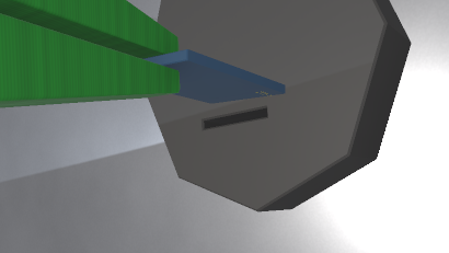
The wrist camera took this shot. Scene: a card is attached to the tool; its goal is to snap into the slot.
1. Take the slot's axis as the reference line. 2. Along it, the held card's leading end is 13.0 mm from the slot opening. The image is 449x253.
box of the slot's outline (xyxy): [202, 107, 266, 128]
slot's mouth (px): (233, 118)
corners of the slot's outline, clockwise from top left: (202, 120), (266, 107), (266, 116), (203, 128)
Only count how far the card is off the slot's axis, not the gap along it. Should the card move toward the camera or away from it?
away
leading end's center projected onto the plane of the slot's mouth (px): (276, 102)
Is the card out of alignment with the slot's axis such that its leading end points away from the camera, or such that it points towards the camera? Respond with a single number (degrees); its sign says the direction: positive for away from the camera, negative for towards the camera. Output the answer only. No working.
0
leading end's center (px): (247, 94)
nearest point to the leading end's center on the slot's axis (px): (201, 112)
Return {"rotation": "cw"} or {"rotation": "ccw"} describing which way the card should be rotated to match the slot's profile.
{"rotation": "ccw"}
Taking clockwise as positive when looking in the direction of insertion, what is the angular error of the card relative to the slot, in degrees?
4°
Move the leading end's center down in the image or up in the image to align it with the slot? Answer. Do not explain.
down
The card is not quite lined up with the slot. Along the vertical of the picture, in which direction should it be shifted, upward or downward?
Downward
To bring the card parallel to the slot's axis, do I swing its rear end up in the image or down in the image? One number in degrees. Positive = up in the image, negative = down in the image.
-1
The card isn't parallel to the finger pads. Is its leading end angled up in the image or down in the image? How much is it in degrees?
down, 1°
